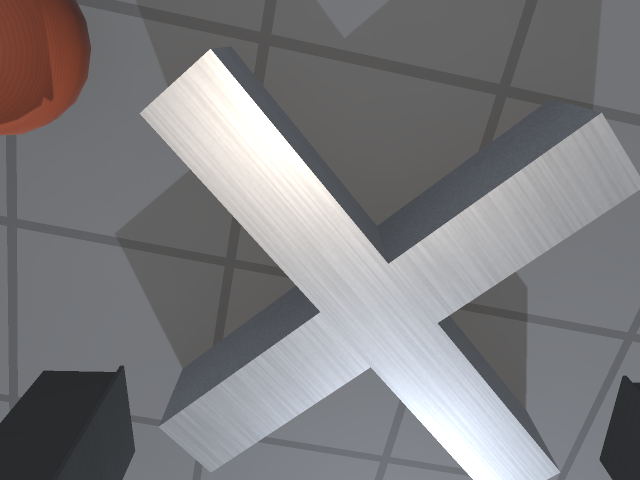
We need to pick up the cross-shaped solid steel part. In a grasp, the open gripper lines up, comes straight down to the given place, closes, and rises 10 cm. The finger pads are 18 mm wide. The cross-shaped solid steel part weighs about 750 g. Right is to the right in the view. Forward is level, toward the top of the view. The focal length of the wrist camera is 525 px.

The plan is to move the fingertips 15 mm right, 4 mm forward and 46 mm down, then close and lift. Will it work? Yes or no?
Yes

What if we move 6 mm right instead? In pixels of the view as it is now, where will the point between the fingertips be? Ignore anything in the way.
(404, 415)

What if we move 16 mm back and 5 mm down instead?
(365, 467)

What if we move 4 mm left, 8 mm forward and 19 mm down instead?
(345, 316)

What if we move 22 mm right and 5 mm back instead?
(500, 436)

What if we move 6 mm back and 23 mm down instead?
(360, 364)
